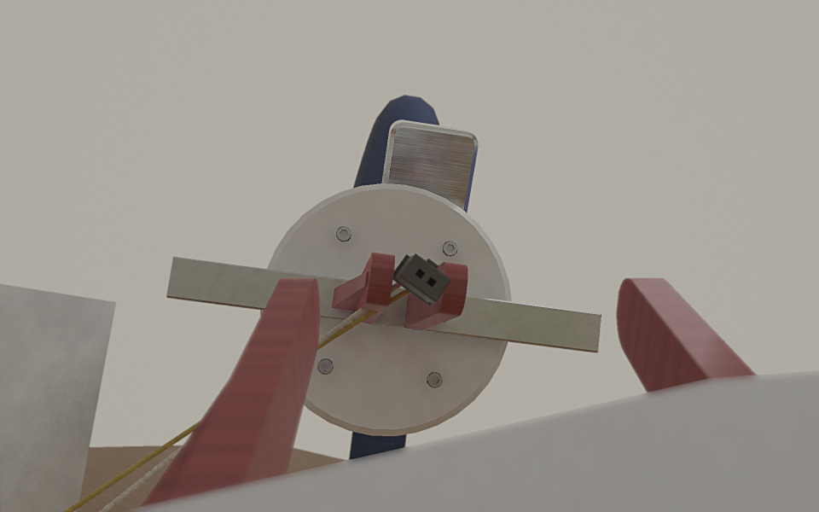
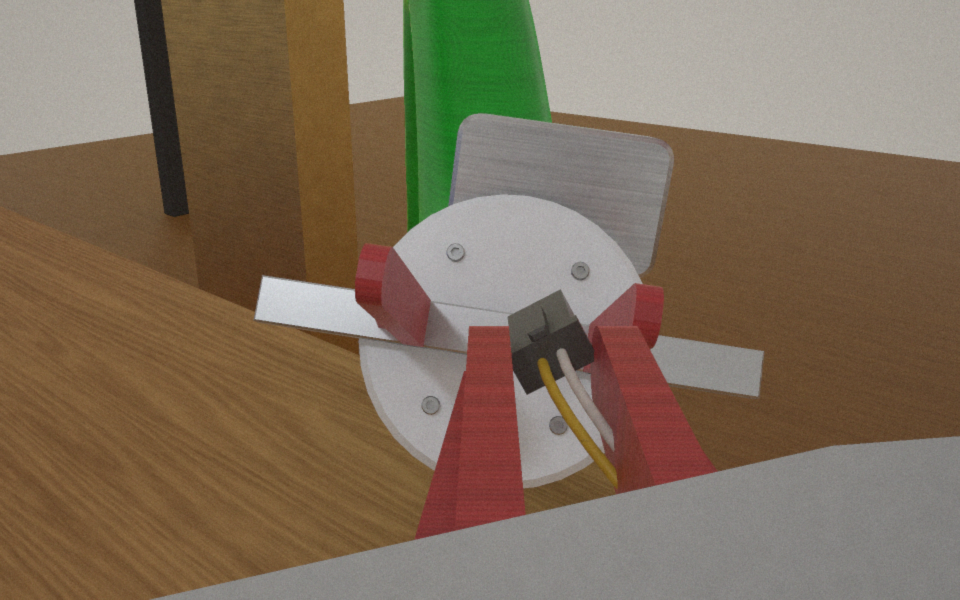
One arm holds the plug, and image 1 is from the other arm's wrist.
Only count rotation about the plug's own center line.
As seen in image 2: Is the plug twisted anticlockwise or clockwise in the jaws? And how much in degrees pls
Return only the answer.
28° anticlockwise
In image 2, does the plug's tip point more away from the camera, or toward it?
away
